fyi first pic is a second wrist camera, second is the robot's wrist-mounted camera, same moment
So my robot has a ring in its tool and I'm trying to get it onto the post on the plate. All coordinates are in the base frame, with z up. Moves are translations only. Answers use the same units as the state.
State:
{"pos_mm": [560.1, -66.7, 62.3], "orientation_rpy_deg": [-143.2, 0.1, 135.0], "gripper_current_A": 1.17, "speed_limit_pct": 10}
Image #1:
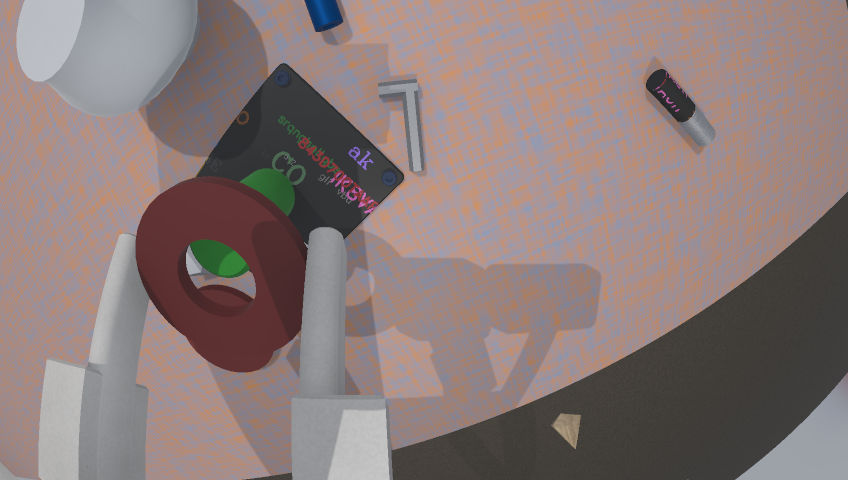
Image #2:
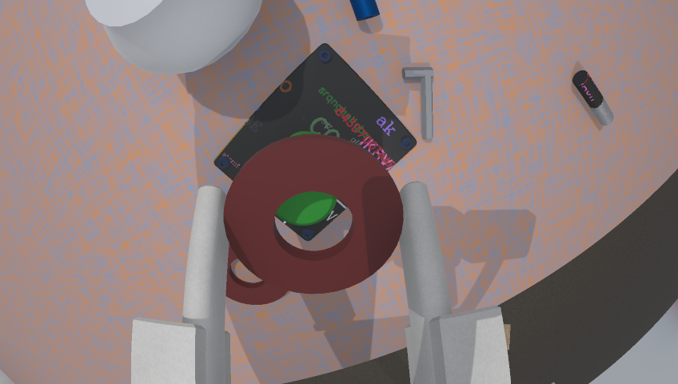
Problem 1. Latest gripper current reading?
1.17 A
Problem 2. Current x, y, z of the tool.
[560.1, -66.7, 62.3]
